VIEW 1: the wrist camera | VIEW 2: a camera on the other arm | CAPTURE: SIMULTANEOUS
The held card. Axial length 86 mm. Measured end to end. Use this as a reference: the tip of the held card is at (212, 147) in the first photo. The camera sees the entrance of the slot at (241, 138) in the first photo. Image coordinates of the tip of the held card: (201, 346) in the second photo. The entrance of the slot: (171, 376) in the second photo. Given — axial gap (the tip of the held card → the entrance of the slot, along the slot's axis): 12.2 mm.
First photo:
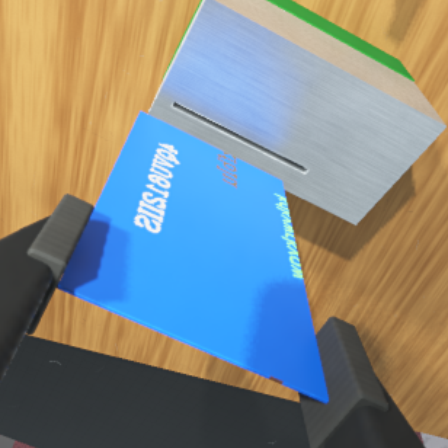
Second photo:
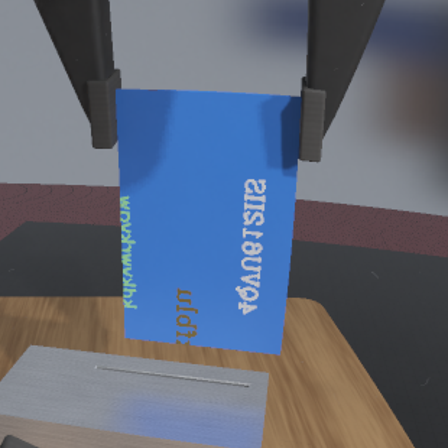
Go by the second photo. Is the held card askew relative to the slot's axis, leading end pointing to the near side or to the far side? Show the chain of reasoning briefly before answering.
If it were straight, the held card would be seen about 64° from end-on
It's seen about 58° from end-on
Its back end leans 64 - 58 = 6° to the near side, so its leading end points to the far side
=> far side
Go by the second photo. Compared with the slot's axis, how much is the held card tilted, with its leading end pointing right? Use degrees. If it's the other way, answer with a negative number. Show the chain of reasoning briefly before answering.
Leading end at (201, 346)
50 mm back along its center line: (206, 207)
If it were straight, that would be at (208, 202)
The difference has a component of 2.9 px left
At about 3.22 px/mm, that's 2.9 / 3.22 = 0.9 mm
Its back end leans asin(0.9 / 50) = 1° that way, so its leading end points right
=> +1
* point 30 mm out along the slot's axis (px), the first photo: (238, 185)
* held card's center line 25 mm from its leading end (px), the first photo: (209, 182)
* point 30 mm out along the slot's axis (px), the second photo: (174, 296)
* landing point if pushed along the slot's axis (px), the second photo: (199, 377)
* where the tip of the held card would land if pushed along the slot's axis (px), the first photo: (215, 130)
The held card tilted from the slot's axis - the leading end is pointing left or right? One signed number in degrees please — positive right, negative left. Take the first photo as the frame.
-2
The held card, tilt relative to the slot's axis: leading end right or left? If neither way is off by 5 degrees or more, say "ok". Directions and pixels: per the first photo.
ok
